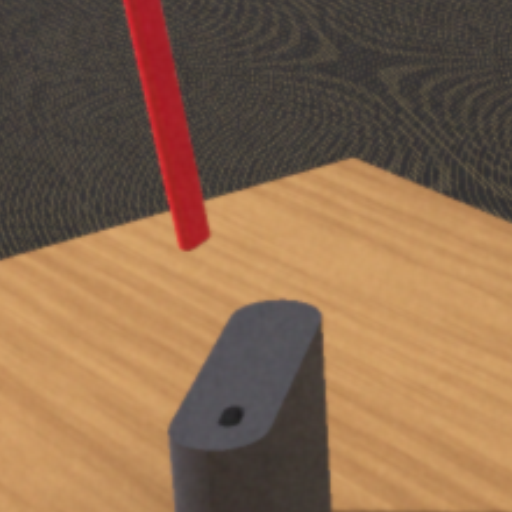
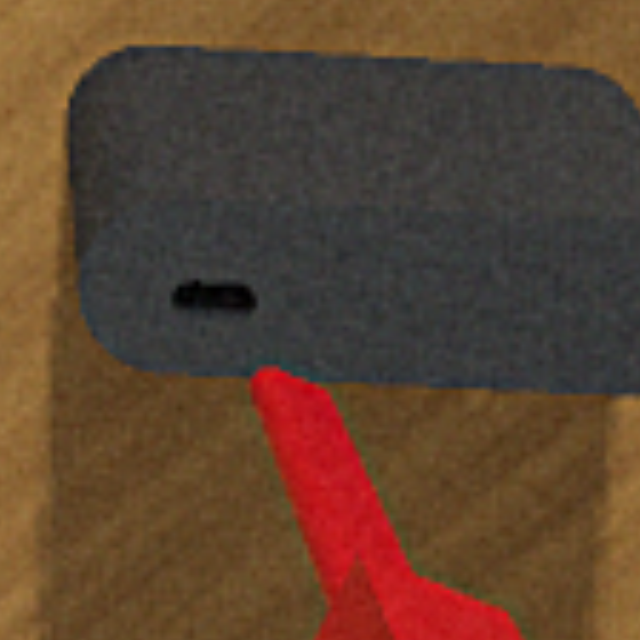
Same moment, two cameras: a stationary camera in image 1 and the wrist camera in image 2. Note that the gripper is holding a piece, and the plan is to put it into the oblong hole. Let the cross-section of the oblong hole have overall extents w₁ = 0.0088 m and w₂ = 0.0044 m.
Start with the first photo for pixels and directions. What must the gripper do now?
Swing the piece's tail end 7 degrees right and 2 degrees towards the camera, pivoting on its leading end. Turn it 20 degrees counterclockwise, as seen from its tail end. Shift the piece 4.4 mm right and 5.1 mm towards the camera. Then push it straight in.
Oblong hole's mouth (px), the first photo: (231, 416)
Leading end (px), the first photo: (195, 244)
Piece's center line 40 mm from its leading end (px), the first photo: (150, 37)
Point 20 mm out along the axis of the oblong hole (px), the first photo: (225, 321)
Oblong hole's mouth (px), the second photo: (214, 301)
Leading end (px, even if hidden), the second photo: (290, 394)
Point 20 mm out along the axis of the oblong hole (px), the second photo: (230, 383)
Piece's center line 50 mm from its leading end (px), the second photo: (376, 602)
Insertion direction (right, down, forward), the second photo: [0.00, -0.42, 0.91]
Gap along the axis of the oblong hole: 33.8 mm
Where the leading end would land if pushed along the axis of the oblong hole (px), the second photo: (255, 253)
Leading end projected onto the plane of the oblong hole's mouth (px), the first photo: (208, 406)
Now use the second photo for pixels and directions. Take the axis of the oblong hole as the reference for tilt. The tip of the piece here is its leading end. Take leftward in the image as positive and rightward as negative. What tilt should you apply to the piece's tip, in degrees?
-3°
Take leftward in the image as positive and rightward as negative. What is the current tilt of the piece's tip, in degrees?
3°
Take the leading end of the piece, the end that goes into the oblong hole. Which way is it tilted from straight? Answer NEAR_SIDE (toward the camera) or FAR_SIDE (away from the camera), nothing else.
FAR_SIDE
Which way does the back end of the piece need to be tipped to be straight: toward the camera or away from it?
The back end needs to be tipped away from the camera.
